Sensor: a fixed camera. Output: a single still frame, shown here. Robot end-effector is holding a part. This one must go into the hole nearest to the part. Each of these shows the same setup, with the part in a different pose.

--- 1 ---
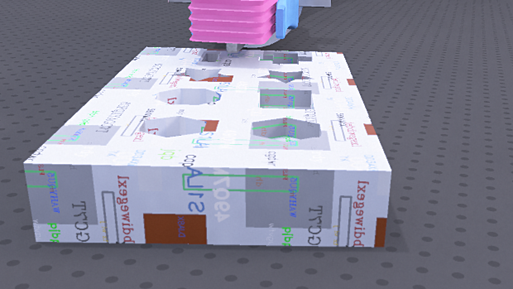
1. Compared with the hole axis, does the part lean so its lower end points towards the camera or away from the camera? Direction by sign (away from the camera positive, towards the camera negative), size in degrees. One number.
0
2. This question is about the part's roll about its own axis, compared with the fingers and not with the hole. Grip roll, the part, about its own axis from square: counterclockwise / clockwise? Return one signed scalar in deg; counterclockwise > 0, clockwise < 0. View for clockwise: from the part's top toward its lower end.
-7
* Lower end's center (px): [236, 48]
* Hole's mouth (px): [210, 56]
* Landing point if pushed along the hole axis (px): [236, 56]

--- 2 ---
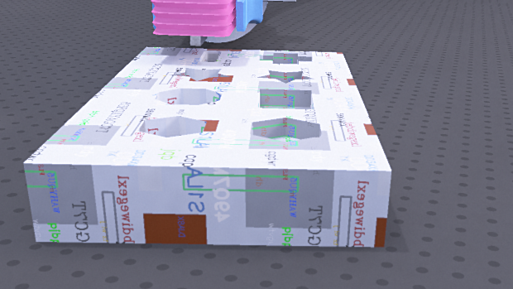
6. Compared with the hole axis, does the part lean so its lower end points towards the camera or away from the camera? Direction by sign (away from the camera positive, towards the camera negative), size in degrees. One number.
0
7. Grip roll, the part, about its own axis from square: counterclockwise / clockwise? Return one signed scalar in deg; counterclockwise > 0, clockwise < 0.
-4
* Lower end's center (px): [199, 41]
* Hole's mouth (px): [210, 56]
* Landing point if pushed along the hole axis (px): [199, 55]

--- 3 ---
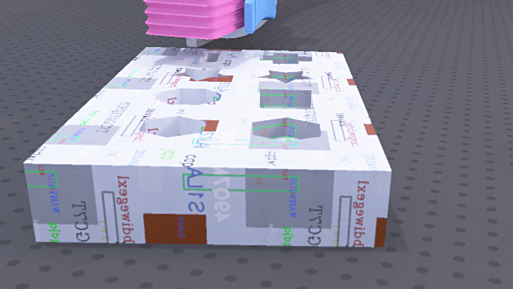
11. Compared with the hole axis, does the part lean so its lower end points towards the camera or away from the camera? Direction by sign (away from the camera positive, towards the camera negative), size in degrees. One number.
0
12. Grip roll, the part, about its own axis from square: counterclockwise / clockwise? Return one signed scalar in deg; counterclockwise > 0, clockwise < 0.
-16
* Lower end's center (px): [200, 43]
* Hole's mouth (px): [210, 56]
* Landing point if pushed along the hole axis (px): [201, 56]

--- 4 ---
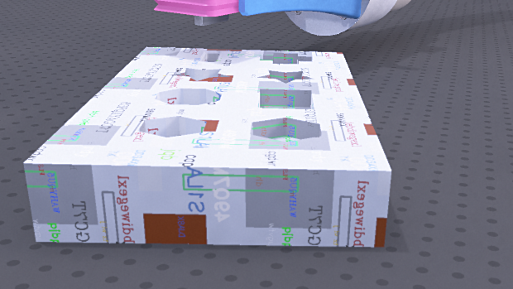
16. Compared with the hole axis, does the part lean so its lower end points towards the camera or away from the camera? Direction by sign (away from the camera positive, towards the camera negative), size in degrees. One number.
0
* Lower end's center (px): [211, 22]
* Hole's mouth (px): [210, 56]
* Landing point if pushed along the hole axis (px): [212, 52]

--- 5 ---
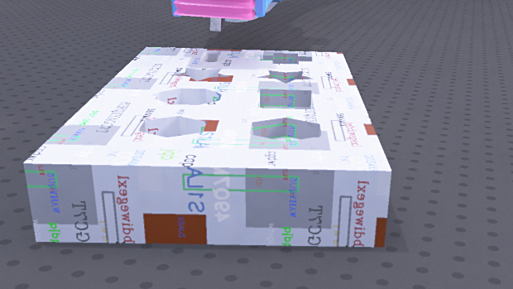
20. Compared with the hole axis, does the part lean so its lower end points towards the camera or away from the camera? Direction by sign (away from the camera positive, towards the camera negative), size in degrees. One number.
-4
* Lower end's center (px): [217, 29]
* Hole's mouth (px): [210, 56]
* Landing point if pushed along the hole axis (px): [218, 58]

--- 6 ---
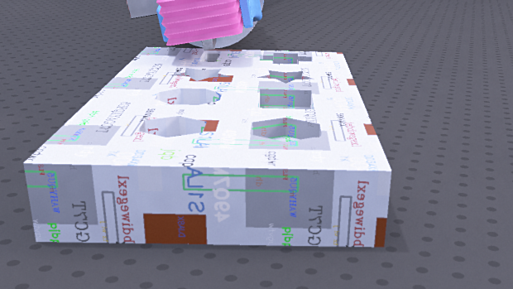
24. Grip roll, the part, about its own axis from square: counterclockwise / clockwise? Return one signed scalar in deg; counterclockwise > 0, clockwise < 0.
-3
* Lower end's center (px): [210, 45]
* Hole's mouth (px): [210, 56]
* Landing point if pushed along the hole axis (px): [210, 56]
